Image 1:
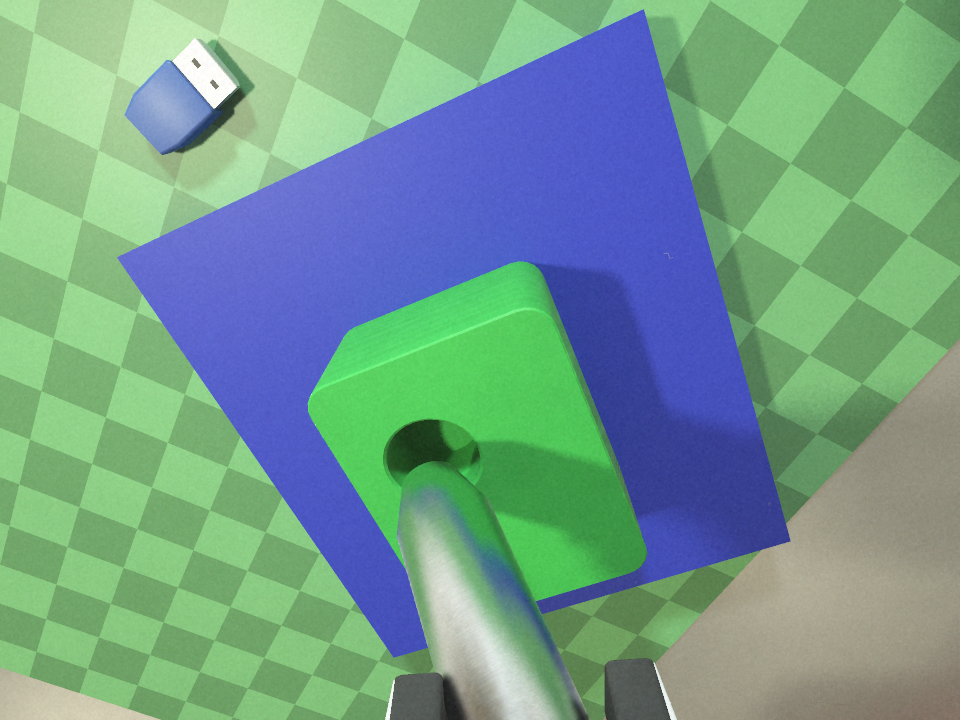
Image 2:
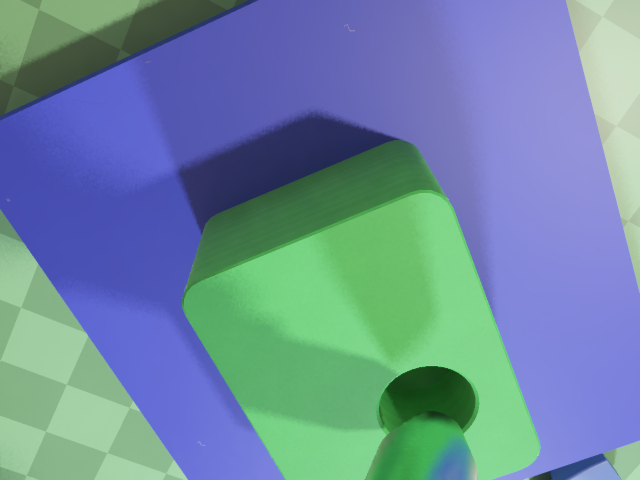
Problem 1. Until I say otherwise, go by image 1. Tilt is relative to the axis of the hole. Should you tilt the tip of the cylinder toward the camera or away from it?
away
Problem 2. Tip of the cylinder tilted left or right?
Left
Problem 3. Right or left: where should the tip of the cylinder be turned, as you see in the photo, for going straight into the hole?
right
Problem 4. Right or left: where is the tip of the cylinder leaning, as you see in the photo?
left
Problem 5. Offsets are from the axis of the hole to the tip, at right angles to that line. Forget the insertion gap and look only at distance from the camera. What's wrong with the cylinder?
Too close to the camera.
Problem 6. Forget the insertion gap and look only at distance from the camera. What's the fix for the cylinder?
Move it away from the camera.
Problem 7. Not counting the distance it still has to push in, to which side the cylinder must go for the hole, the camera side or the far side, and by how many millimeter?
To the far side, 1 mm.
